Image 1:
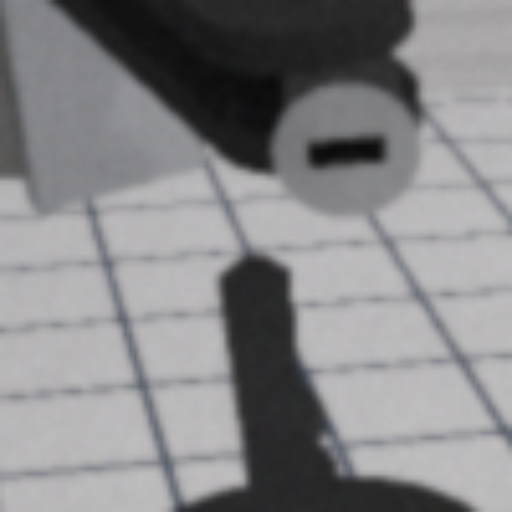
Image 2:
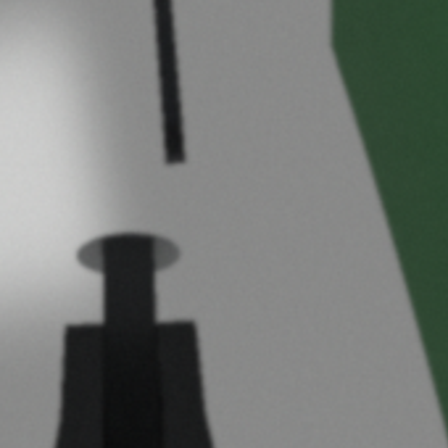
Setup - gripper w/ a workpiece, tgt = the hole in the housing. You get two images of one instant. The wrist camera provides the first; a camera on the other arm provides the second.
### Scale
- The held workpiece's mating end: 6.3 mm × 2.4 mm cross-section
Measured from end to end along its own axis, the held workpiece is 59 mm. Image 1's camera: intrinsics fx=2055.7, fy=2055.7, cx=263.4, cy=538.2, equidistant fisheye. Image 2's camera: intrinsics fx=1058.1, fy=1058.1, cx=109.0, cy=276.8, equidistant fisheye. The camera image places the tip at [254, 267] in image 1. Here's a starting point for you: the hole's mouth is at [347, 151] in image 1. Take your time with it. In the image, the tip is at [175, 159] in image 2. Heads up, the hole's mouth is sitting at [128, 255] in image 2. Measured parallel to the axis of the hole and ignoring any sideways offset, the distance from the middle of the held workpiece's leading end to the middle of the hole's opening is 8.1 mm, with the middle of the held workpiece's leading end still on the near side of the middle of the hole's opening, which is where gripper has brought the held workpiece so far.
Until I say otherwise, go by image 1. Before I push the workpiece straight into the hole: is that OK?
No. Tilt the workpiece's rear end 5 deg left, pivoting on its tip. Turn it 3 deg counterclockwise, as seen from its rear end. Shift the workpiece 7.9 mm right and 6.2 mm to the near side. Then slide it straight in.
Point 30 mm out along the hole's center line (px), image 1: [362, 335]
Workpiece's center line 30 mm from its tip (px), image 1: [291, 468]
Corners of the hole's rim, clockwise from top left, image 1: [306, 141], [385, 133], [387, 161], [309, 169]
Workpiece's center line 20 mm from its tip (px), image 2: [164, 28]
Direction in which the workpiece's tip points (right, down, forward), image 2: [0.03, 0.88, -0.48]
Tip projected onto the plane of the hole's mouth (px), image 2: [178, 222]
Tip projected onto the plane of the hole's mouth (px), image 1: [254, 222]
